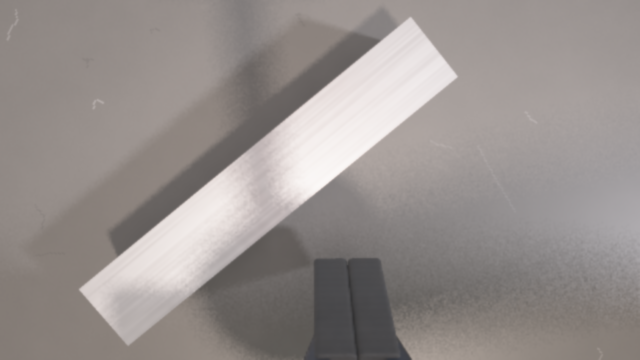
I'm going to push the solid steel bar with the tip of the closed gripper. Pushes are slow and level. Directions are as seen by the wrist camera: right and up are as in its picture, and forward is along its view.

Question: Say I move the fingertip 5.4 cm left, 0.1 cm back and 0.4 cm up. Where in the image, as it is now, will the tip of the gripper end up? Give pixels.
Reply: (176, 263)

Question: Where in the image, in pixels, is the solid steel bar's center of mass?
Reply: (272, 180)

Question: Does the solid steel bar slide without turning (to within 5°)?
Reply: No

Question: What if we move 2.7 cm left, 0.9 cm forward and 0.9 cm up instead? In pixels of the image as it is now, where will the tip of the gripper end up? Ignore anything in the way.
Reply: (266, 242)

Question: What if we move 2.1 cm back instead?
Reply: (351, 291)
